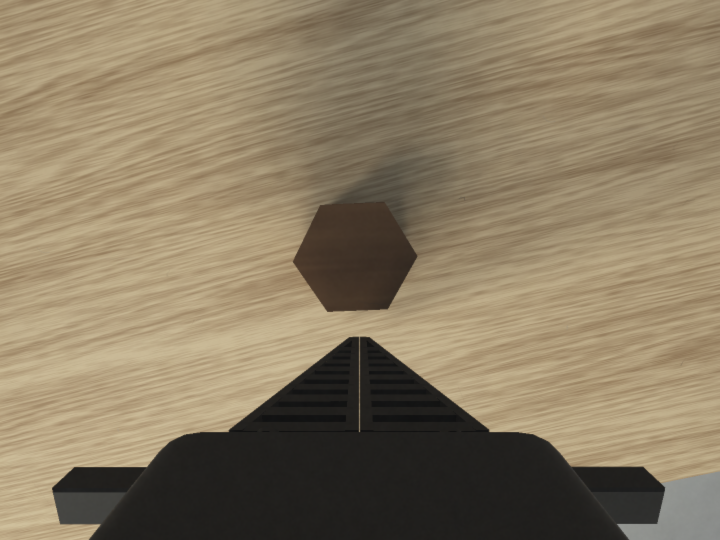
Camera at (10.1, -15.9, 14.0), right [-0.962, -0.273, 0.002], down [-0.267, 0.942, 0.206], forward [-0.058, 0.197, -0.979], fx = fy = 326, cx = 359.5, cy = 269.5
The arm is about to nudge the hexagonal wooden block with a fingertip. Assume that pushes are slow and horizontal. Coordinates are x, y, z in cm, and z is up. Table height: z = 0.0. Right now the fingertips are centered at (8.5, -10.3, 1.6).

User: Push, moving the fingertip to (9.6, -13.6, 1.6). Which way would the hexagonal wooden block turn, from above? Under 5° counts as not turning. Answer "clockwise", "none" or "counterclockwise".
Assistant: none
